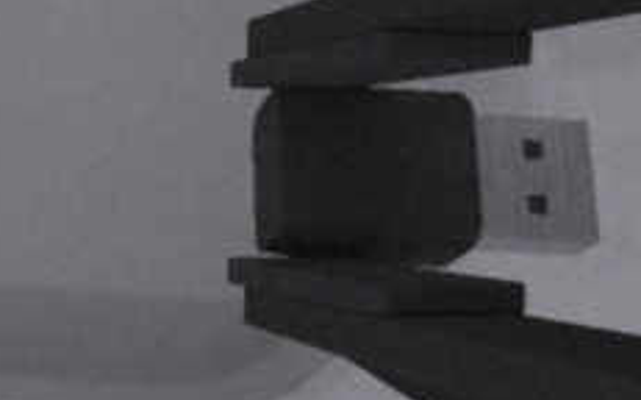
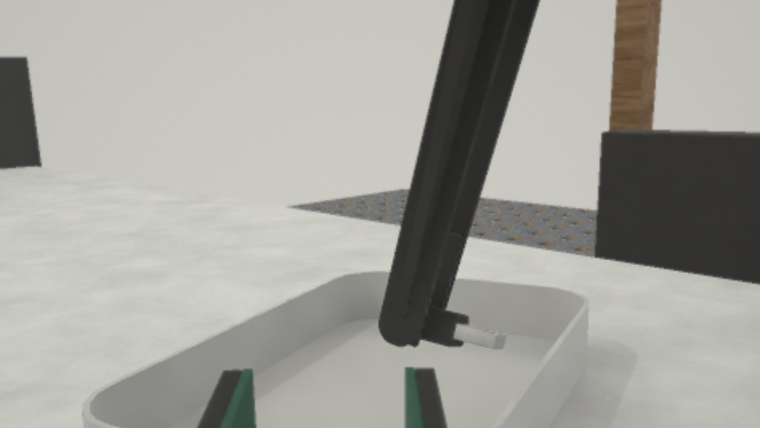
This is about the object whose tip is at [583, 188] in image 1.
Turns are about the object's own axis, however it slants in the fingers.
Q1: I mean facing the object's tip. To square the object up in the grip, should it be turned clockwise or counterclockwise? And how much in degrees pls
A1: 19° counterclockwise
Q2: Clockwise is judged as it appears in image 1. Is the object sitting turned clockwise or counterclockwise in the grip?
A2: counterclockwise
